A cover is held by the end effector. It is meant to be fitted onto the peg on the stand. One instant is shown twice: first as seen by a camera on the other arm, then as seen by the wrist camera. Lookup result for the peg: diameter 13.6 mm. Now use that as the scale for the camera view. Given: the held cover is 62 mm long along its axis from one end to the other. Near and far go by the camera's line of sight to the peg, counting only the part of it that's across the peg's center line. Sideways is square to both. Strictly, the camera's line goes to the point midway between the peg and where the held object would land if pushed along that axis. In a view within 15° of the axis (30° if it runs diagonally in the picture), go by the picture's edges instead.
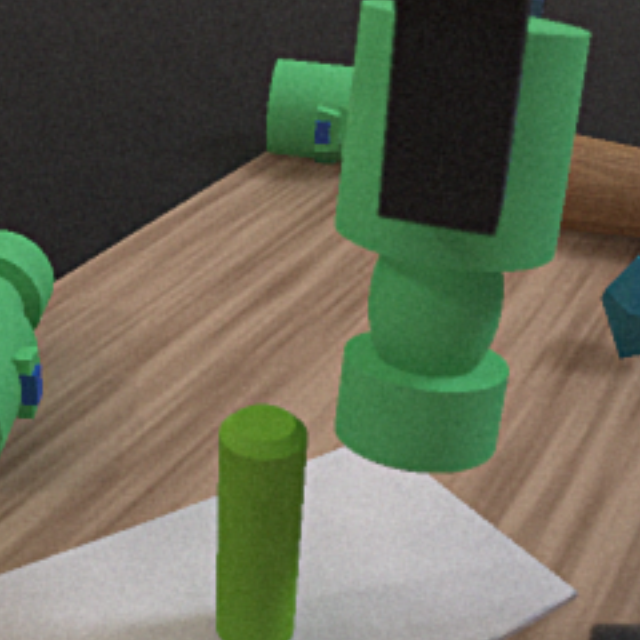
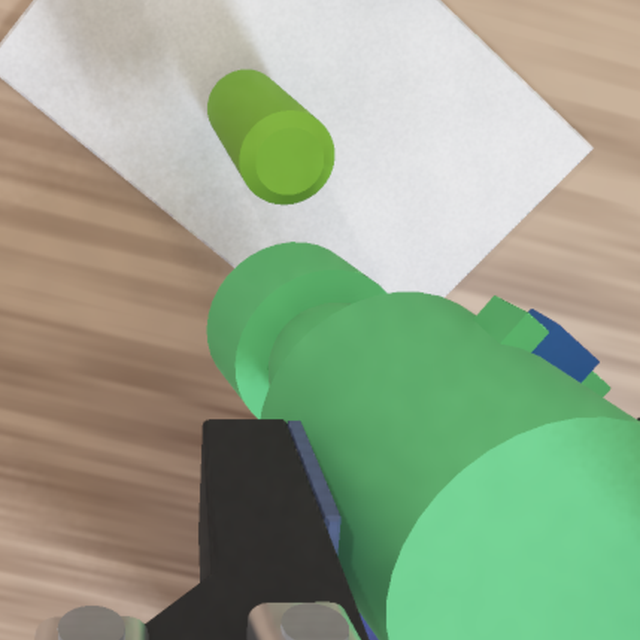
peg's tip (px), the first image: x=264, y=422
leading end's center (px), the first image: x=414, y=437
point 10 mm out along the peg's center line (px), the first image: x=267, y=367
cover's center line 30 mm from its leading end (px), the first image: x=444, y=243
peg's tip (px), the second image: x=289, y=161
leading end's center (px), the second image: x=285, y=320
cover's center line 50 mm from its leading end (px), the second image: x=474, y=503
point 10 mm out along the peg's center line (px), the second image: x=304, y=178
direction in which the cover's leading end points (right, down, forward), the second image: [-0.22, -0.34, 0.92]
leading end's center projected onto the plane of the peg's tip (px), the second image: x=282, y=314
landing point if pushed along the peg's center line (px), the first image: x=413, y=450
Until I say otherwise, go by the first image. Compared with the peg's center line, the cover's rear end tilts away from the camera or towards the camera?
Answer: away
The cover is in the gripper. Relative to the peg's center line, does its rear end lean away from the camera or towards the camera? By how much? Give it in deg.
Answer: away, 11°
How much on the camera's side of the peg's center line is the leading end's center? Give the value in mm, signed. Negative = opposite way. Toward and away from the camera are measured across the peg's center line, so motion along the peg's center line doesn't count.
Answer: +3.7
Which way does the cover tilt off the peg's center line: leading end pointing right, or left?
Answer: left
